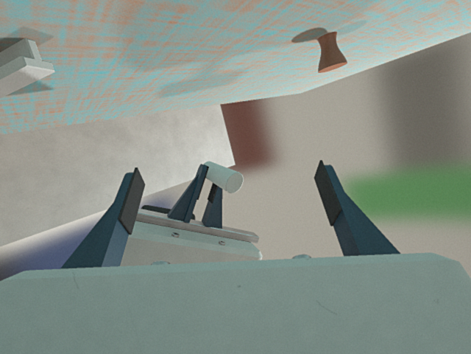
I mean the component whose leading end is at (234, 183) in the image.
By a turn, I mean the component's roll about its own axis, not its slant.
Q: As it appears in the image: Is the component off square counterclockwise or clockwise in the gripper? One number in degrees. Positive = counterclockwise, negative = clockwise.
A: -15
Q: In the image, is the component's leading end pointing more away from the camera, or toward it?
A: Toward
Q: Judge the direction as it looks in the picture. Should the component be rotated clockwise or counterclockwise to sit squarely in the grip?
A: Counterclockwise
